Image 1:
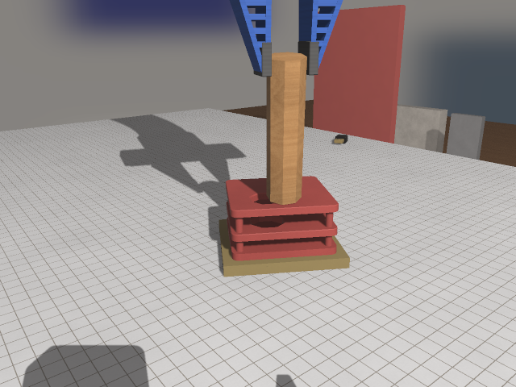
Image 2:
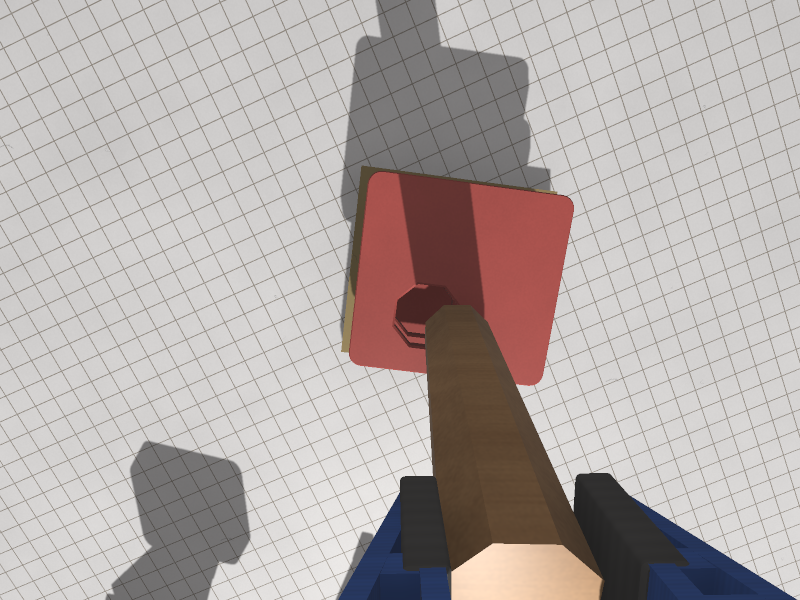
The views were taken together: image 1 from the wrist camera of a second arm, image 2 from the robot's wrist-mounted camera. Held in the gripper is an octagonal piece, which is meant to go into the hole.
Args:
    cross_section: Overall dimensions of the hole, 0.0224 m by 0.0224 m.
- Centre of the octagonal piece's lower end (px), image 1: (283, 196)
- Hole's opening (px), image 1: (267, 198)
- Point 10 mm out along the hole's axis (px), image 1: (267, 184)
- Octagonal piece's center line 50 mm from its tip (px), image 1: (285, 126)
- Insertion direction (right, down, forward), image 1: [0.01, 0.95, 0.32]
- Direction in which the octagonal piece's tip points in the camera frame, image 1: [0.01, 0.87, 0.49]
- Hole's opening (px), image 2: (427, 316)
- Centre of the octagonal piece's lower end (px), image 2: (456, 334)
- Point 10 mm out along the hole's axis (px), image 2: (429, 322)
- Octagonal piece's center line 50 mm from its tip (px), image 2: (476, 419)
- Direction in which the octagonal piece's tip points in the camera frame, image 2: [0.03, -0.33, 0.94]
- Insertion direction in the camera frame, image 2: [-0.01, -0.15, 0.99]
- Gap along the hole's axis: 2 mm
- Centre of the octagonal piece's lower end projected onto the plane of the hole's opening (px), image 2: (455, 332)
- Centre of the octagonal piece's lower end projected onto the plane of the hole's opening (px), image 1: (283, 199)
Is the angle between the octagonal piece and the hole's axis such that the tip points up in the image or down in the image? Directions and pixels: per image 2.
Up
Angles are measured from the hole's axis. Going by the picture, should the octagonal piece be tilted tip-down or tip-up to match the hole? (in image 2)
tip-down
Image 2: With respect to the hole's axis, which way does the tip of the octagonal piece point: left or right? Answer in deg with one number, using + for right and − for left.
+3
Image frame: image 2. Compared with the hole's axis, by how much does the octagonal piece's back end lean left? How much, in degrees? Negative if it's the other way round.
+3
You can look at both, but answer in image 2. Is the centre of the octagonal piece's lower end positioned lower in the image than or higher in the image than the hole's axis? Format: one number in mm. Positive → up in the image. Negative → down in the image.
-6
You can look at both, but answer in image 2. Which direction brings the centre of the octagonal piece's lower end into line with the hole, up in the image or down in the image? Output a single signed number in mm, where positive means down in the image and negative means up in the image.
-6
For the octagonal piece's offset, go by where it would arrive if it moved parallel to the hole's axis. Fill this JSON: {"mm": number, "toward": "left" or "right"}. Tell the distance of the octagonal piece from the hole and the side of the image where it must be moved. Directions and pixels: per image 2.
{"mm": 10, "toward": "left"}
